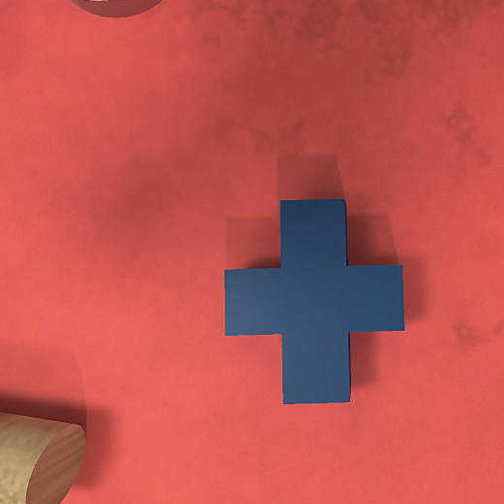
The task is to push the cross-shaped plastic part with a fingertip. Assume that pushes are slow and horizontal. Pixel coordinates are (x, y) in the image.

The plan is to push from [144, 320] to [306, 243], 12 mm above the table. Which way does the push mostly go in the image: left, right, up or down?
right

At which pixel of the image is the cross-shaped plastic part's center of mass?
[316, 298]

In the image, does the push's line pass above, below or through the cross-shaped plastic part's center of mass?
Above it

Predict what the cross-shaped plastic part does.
It slides, and turns clockwise by about 40° (seen from above).
